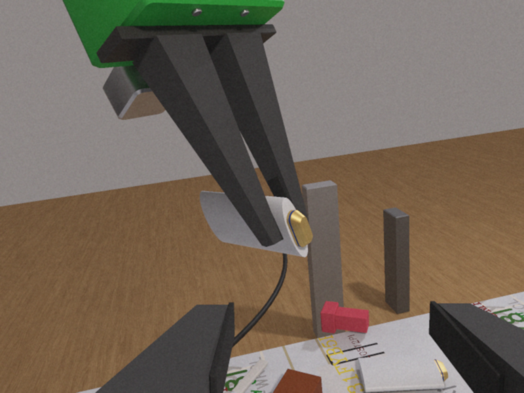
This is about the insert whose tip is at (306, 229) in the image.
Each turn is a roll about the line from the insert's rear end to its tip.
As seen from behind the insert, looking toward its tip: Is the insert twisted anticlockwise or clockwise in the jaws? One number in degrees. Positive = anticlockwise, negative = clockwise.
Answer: -19

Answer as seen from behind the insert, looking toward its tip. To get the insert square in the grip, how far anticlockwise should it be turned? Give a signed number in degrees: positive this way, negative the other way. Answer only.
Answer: 19

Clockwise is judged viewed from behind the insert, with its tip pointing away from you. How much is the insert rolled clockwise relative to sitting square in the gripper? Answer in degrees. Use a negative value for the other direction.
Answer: 19

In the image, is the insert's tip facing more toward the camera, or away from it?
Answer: Toward
